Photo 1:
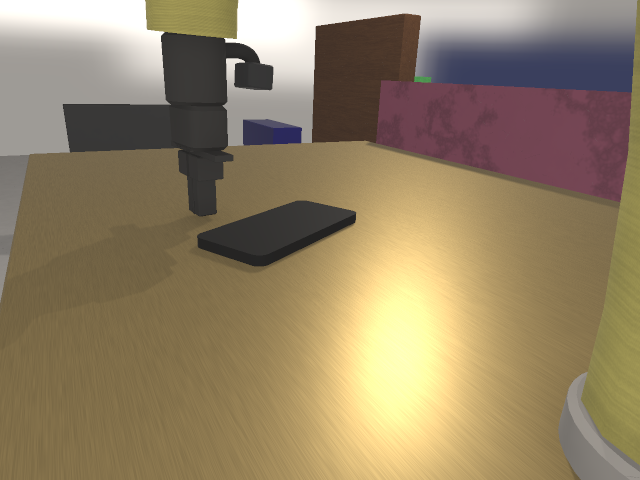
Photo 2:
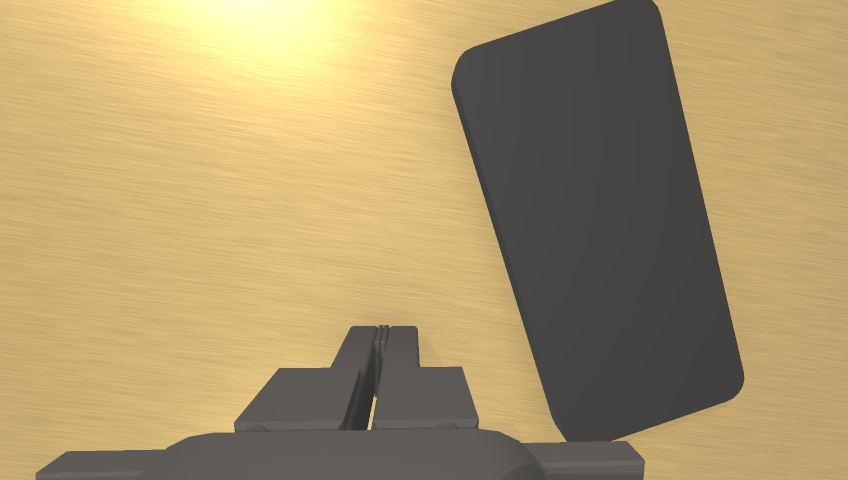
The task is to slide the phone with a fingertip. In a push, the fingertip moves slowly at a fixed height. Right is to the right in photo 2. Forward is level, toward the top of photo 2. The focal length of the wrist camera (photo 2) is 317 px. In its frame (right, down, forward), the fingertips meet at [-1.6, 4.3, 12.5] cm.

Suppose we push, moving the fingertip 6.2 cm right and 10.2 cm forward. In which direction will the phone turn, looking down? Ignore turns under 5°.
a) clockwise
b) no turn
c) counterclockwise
a

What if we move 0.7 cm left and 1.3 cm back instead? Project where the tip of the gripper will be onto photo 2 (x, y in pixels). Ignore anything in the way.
[366, 380]

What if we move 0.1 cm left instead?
[381, 349]

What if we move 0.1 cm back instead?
[384, 352]

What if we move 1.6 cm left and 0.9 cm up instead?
[338, 361]
